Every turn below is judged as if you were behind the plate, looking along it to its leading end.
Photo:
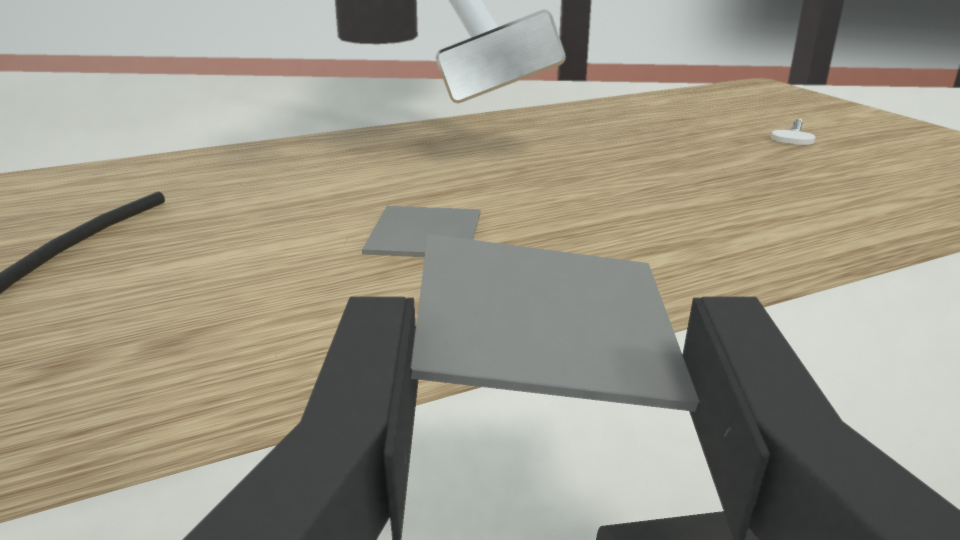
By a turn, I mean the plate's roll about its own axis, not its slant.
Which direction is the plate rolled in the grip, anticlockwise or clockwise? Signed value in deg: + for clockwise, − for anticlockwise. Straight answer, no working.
8.7
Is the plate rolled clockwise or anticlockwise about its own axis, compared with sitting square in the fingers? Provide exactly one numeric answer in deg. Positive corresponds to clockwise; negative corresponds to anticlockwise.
8.7
